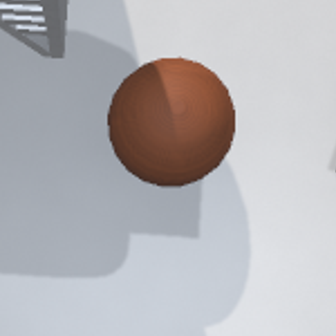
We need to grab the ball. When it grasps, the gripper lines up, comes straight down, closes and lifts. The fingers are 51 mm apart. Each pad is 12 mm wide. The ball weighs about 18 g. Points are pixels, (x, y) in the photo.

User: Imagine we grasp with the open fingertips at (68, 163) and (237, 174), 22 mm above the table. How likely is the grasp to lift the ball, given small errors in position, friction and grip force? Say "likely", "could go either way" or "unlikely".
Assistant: could go either way
